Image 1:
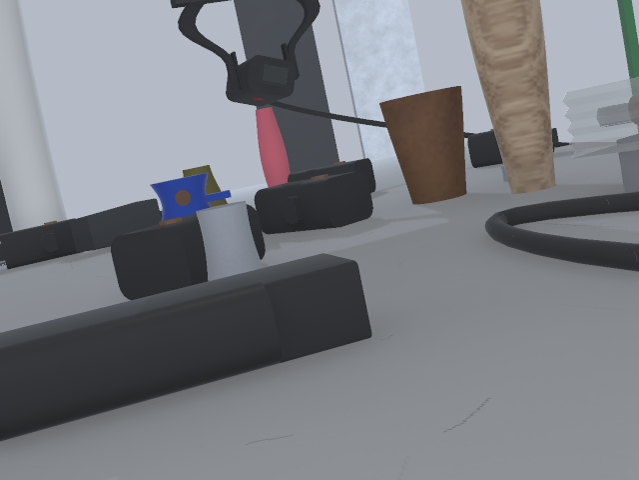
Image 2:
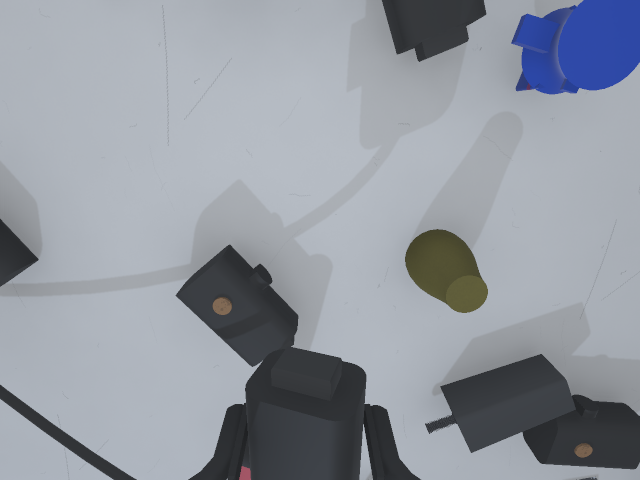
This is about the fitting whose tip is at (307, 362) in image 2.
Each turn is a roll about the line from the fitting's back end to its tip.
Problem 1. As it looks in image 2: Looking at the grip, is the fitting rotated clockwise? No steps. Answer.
yes
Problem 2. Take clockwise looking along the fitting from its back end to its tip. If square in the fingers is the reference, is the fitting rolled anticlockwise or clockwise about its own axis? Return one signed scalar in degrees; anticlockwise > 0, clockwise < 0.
+20
